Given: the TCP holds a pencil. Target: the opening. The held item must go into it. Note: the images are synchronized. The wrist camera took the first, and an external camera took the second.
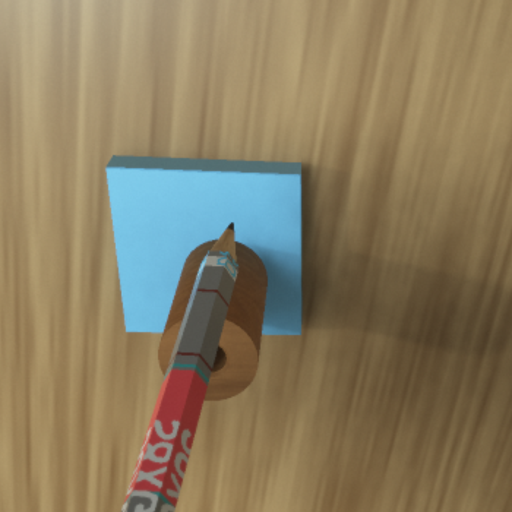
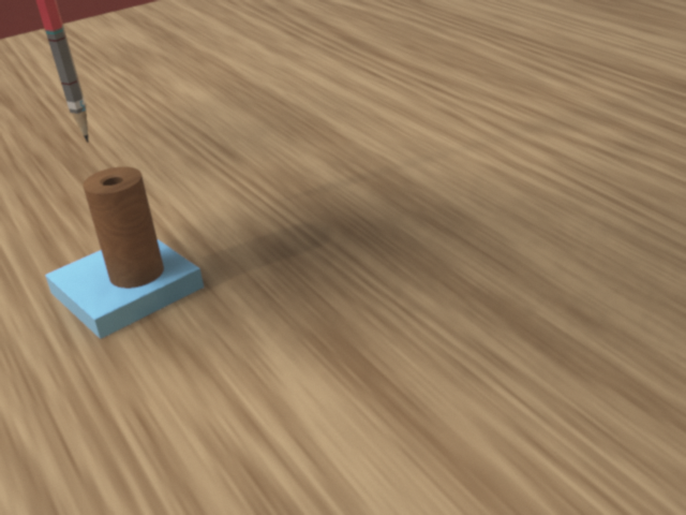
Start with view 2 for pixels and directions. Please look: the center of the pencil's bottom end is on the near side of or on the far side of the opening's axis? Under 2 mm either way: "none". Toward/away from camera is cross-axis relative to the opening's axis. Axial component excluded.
far side
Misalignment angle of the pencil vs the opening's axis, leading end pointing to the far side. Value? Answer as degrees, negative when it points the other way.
9
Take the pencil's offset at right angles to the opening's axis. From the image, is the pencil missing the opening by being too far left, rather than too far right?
Yes
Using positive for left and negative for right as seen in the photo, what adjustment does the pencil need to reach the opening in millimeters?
-5.8 mm
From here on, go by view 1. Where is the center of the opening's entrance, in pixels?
[208, 359]
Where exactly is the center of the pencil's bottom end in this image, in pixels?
[232, 223]
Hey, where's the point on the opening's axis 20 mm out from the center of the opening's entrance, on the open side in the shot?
[199, 404]
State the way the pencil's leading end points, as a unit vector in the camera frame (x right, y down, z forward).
[0.00, -0.67, 0.74]
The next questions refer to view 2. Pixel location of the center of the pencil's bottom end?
[87, 142]
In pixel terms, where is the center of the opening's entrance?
[112, 179]
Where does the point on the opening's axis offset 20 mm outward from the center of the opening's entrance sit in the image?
[100, 134]
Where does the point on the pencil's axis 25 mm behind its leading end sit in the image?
[73, 92]
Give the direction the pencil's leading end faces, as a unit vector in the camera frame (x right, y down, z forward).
[0.06, 0.75, 0.66]
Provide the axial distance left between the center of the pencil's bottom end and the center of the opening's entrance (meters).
0.0035
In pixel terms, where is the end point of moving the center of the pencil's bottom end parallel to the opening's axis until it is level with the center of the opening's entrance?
[89, 149]
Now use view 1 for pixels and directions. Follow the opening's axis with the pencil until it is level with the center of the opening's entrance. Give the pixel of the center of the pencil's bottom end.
[233, 217]
